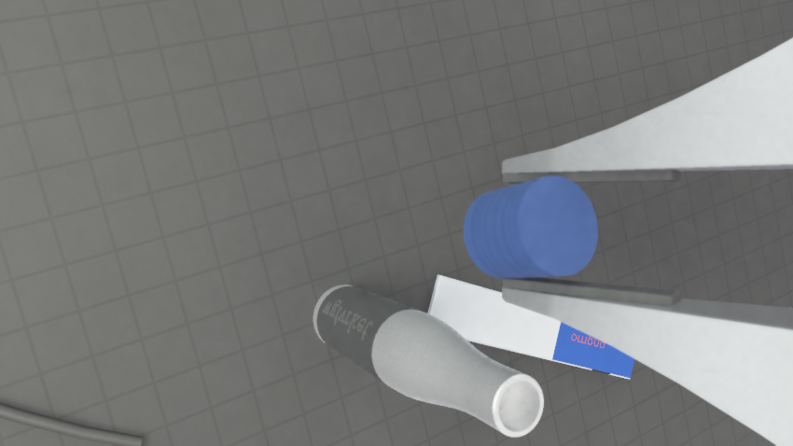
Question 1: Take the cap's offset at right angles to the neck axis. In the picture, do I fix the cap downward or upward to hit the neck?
Fix it downward in the picture.
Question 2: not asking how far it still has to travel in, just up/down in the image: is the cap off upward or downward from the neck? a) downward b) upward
b
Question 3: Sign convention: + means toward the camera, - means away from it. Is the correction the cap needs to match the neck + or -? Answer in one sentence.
The correction is -.
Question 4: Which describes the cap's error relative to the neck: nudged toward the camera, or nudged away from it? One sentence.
It's nudged toward the camera.
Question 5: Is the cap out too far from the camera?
No
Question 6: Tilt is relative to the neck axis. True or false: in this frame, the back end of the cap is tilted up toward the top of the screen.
True
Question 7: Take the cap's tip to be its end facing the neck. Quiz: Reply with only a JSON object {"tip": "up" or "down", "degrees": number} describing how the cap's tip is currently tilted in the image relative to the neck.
{"tip": "down", "degrees": 9}
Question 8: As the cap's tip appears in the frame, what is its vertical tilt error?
Tip tilted down
